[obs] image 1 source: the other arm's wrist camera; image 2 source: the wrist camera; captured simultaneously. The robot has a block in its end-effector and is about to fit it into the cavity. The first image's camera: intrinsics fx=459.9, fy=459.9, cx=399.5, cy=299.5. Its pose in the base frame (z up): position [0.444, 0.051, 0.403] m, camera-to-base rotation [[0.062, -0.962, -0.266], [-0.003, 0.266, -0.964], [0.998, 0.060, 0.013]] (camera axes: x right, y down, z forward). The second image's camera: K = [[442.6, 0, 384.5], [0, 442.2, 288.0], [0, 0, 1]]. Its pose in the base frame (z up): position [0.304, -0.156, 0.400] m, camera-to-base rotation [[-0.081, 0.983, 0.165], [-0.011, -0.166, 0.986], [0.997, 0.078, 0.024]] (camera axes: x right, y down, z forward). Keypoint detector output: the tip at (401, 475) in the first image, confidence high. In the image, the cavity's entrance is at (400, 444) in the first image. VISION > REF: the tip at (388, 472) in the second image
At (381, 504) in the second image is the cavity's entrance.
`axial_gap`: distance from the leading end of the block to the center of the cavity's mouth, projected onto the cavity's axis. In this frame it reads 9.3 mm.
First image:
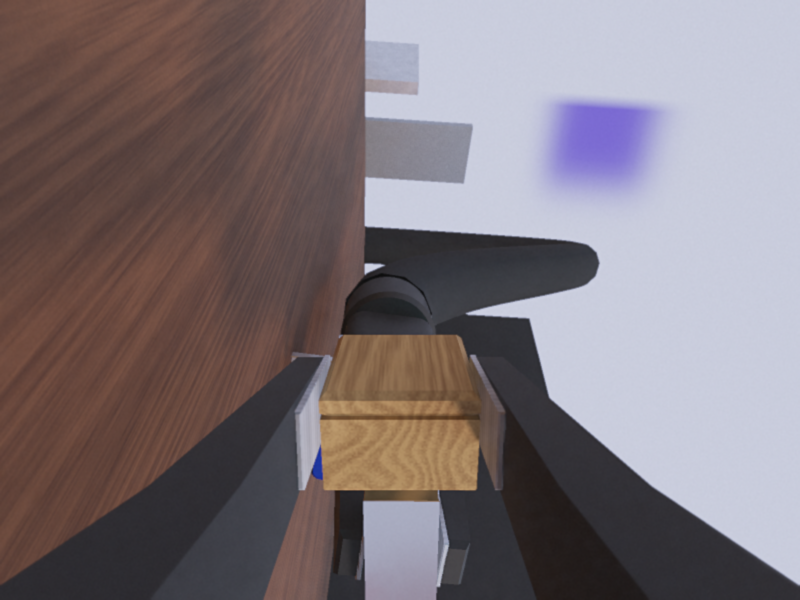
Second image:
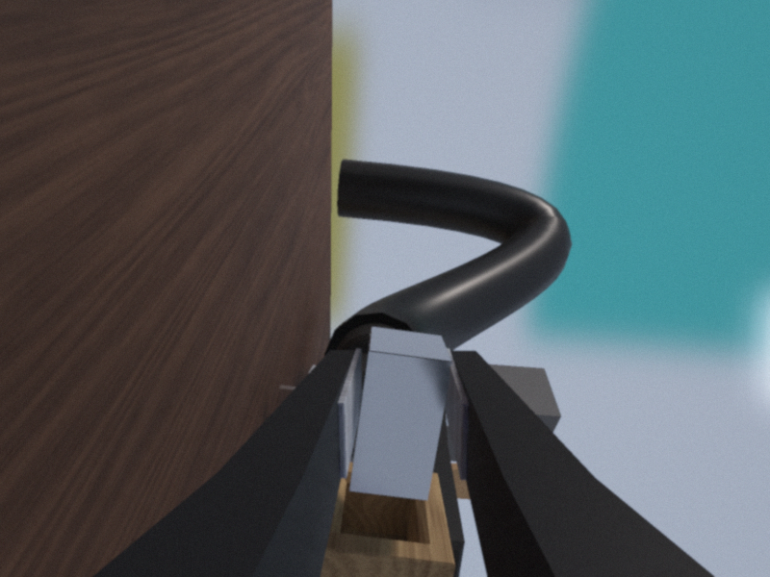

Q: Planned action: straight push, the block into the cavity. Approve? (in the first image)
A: Yes. It's lined up and straight, so guide it straight in.
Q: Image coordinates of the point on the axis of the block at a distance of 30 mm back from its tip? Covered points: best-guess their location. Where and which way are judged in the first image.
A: (400, 565)
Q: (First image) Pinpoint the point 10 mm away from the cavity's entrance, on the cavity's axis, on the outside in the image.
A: (400, 477)
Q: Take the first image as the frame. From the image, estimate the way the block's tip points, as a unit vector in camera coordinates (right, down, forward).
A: [0.01, -0.95, -0.30]
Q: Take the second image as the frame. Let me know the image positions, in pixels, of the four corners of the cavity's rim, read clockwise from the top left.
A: (347, 476), (415, 484), (421, 536), (340, 526)
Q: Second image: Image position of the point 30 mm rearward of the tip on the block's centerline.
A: (405, 361)
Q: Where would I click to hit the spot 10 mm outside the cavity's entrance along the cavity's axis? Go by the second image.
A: (387, 469)
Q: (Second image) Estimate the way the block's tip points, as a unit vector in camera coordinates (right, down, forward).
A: [-0.14, 0.97, 0.20]
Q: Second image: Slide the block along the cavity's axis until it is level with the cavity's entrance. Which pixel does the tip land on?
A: (382, 504)
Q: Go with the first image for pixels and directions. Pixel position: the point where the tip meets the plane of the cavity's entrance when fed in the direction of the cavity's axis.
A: (401, 445)
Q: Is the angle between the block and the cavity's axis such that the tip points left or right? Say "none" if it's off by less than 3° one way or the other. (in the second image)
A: none
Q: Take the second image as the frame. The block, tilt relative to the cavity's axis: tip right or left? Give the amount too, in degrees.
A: 0°
